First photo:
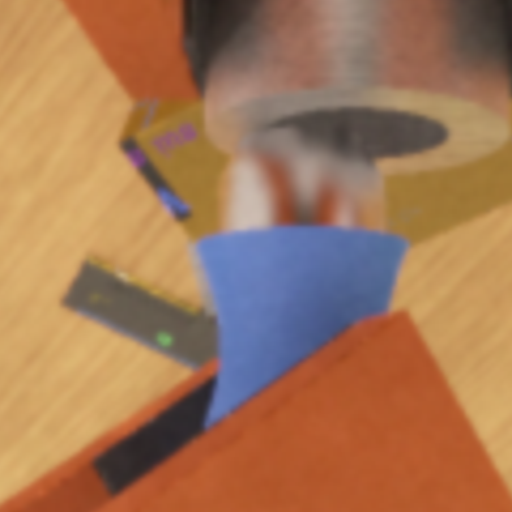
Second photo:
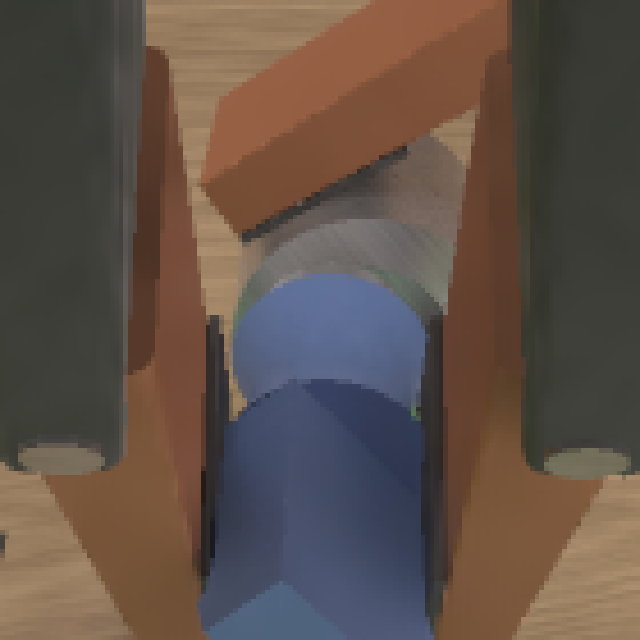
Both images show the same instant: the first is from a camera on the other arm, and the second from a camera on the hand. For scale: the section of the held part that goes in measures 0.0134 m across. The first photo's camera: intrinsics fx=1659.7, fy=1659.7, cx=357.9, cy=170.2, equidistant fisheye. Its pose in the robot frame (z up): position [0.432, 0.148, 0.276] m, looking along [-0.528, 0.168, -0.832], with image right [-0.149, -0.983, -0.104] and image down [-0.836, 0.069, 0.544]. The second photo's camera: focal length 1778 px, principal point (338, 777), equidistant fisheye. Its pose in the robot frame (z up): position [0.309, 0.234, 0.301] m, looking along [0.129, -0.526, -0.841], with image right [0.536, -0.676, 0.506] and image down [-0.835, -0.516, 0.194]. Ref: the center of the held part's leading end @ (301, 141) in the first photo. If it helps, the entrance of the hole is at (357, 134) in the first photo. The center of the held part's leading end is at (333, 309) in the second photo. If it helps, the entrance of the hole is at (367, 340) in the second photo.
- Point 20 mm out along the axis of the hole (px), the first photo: (356, 381)
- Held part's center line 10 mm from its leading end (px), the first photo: (302, 263)
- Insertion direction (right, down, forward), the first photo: [0.00, -0.96, 0.26]
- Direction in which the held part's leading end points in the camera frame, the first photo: [-0.02, -0.97, 0.22]
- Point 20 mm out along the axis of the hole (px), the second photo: (371, 460)
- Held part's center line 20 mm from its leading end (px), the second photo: (327, 435)
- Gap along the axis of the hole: 0 mm
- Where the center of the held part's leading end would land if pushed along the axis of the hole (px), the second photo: (333, 307)
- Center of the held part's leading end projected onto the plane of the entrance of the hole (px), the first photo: (301, 137)
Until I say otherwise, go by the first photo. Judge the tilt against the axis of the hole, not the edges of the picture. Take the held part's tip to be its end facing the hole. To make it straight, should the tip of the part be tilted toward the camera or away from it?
The tip should be tilted 2° away from the camera.
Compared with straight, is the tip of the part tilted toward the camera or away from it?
The tip is tilted 2° toward the camera.
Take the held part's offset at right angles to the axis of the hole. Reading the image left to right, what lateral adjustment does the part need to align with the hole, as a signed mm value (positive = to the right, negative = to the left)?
+5 mm
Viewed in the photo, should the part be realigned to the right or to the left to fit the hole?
Right
